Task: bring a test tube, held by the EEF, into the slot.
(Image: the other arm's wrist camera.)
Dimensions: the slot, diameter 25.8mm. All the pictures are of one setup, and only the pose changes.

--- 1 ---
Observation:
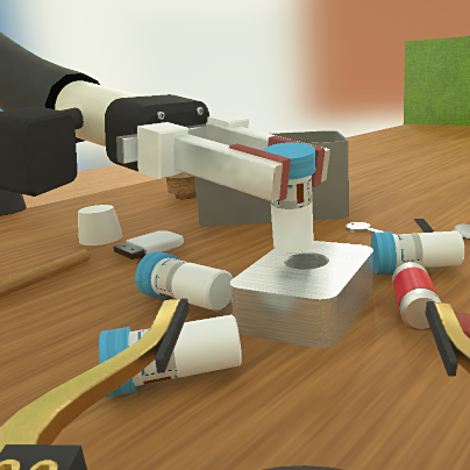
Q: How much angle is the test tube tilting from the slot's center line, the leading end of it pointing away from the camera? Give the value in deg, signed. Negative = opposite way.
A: +9
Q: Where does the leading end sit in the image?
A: (293, 244)
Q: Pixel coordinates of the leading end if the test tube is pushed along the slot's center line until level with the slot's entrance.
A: (294, 257)
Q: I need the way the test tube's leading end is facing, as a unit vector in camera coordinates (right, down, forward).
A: [0.03, 0.89, 0.46]

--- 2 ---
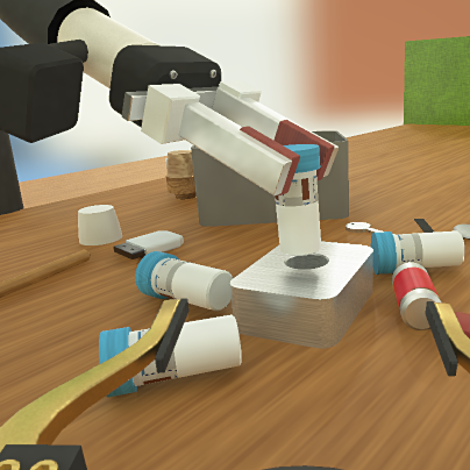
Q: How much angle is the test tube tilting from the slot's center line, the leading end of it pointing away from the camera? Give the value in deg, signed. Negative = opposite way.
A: -1
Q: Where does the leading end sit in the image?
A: (300, 249)
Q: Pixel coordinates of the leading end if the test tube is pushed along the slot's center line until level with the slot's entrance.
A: (301, 263)
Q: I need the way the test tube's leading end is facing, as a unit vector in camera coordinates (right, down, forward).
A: [0.07, 0.96, 0.28]

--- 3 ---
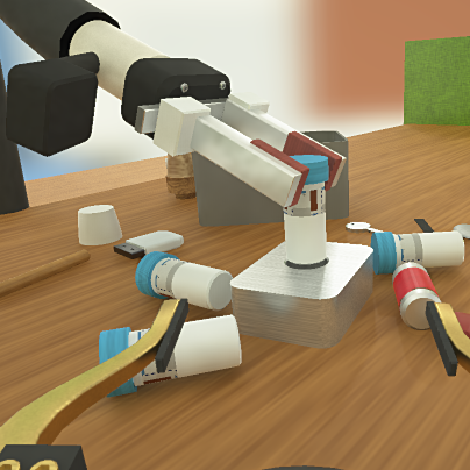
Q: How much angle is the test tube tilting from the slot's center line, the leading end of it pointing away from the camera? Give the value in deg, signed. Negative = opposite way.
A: 0
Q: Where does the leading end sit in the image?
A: (306, 257)
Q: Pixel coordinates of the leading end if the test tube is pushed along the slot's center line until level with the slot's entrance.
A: (306, 260)
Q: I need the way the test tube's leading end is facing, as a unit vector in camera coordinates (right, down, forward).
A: [0.04, 0.95, 0.30]

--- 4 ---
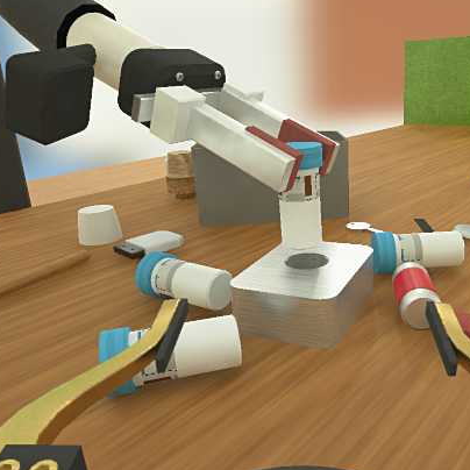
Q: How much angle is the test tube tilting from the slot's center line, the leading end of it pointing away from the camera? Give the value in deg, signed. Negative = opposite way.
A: 0
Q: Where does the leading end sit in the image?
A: (302, 243)
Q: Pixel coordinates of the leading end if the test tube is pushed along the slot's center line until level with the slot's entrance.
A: (302, 256)
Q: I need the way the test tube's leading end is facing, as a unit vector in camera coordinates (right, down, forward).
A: [0.05, 0.95, 0.31]

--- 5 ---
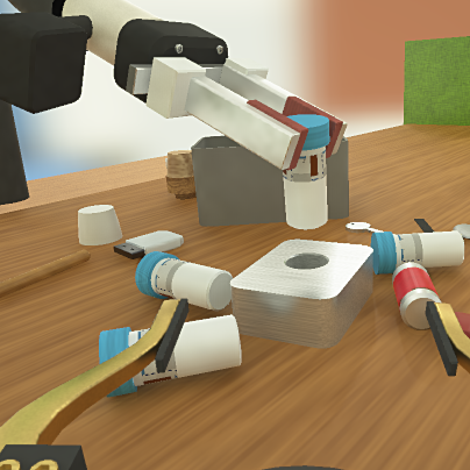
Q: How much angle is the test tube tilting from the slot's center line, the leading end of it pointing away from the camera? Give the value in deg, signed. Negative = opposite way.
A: +9
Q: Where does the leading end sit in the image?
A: (307, 221)
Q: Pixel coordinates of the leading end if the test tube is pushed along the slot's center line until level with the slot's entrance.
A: (308, 259)
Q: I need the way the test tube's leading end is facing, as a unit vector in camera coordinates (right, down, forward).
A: [0.05, 0.89, 0.45]

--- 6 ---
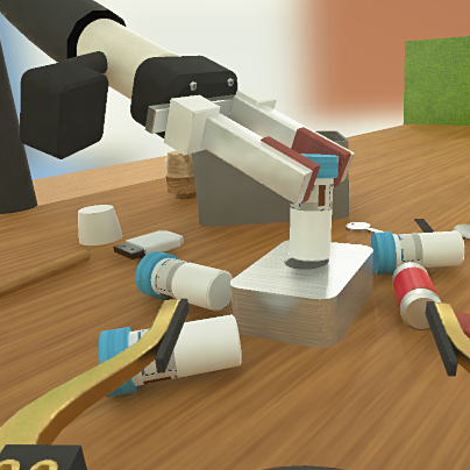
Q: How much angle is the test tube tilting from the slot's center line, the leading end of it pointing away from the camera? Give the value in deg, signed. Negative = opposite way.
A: -6
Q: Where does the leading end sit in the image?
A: (309, 256)
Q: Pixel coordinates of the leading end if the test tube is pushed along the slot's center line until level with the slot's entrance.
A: (309, 262)
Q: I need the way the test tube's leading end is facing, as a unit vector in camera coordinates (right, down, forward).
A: [-0.03, 0.98, 0.21]

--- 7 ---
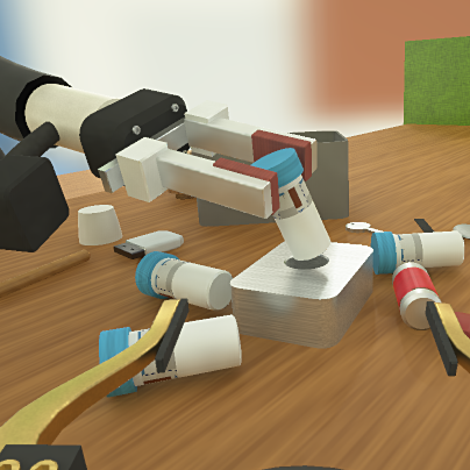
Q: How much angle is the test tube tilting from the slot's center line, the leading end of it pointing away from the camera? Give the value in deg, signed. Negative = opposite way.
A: +8
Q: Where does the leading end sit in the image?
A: (312, 249)
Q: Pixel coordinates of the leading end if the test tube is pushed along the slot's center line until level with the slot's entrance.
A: (312, 261)
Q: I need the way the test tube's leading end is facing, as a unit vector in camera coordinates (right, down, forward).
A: [0.39, 0.83, 0.40]

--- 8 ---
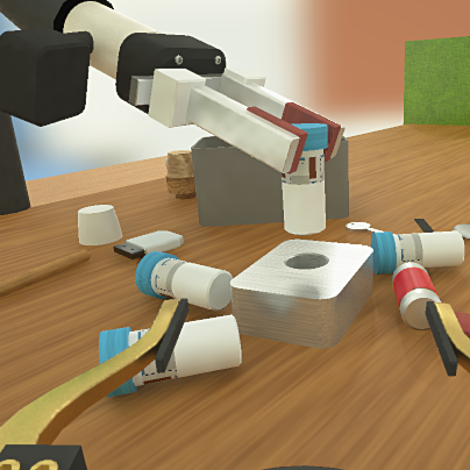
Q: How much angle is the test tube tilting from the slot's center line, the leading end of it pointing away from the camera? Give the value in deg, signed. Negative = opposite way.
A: 0
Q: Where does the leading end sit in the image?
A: (305, 229)
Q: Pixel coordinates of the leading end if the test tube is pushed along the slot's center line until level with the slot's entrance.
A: (306, 260)
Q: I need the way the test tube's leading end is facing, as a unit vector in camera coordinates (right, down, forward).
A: [0.04, 0.95, 0.30]
